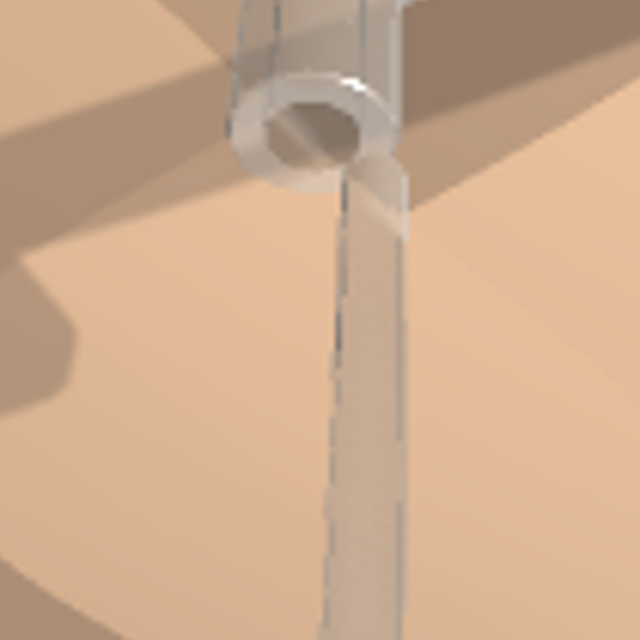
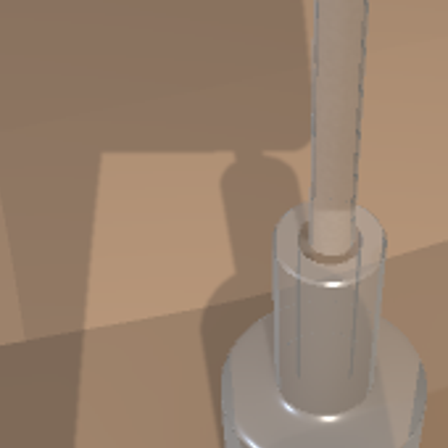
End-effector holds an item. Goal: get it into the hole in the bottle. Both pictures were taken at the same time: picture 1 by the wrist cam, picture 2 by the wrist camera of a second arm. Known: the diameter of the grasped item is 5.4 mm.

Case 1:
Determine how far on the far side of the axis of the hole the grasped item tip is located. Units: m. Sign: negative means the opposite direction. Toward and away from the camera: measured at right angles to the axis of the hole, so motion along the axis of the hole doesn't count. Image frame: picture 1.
-0.003
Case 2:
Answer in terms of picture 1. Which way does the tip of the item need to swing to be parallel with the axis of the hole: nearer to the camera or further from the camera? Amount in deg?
0 deg
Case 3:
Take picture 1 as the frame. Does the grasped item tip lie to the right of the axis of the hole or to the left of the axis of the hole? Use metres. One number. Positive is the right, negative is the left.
+0.005
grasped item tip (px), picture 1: (374, 177)
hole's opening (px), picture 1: (312, 137)
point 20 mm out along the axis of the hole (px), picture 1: (301, 310)
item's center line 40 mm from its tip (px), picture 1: (363, 585)
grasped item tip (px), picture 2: (331, 238)
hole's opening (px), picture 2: (329, 239)
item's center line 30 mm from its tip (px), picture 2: (339, 47)
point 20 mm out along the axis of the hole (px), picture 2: (334, 128)
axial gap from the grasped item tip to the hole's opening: 0.007 m
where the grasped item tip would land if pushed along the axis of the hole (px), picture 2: (330, 275)
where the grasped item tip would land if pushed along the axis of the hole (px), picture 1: (376, 118)
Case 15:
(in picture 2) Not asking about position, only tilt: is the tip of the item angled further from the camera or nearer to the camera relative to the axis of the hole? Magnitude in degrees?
0 deg
